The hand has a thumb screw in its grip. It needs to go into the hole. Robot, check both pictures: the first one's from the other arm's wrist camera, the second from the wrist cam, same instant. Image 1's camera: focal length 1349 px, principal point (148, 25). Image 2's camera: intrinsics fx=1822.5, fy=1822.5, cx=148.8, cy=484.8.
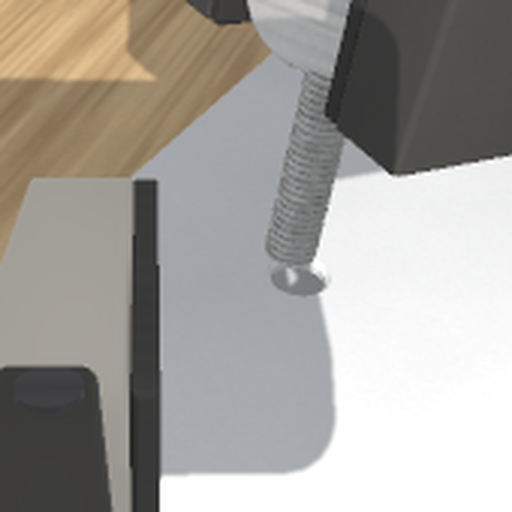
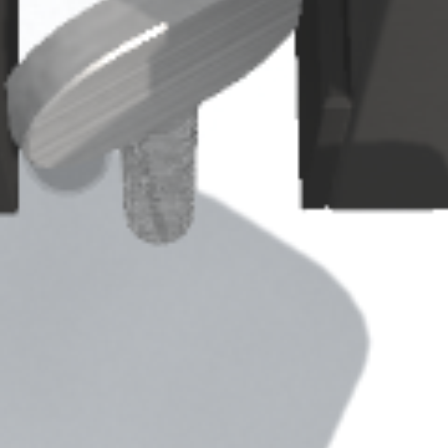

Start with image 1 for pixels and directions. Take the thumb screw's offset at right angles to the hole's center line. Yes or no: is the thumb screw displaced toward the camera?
Yes
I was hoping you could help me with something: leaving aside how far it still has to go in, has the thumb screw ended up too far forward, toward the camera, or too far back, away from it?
forward
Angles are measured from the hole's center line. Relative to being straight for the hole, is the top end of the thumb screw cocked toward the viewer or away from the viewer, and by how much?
Away from the viewer, 4°
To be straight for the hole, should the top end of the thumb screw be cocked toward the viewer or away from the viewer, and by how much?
Toward the viewer, 4°
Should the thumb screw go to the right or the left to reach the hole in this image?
The right
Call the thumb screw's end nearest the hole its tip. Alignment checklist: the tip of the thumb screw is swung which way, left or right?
left
